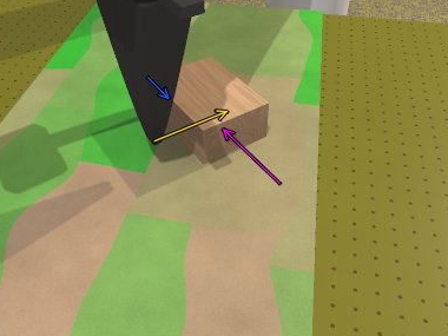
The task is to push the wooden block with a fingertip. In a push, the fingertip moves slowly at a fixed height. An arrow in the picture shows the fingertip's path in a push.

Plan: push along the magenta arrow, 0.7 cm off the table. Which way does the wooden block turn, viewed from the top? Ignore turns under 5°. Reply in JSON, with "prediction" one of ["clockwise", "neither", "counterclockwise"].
{"prediction": "neither"}
